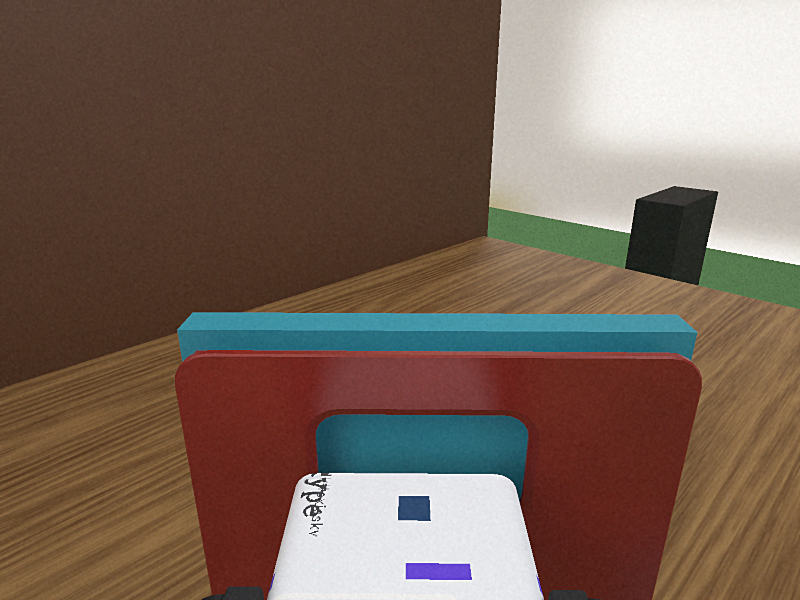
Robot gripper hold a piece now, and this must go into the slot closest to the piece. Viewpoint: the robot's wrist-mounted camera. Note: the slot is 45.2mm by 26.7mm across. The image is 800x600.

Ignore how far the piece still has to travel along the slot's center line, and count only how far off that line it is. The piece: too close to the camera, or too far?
Too far
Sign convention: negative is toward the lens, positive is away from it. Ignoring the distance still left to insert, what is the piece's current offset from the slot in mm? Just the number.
4.4
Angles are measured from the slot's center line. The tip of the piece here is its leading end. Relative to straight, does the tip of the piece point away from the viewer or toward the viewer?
toward
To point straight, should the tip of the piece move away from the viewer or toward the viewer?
away
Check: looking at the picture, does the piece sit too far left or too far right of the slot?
Too far left
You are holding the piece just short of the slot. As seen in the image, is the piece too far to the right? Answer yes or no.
No
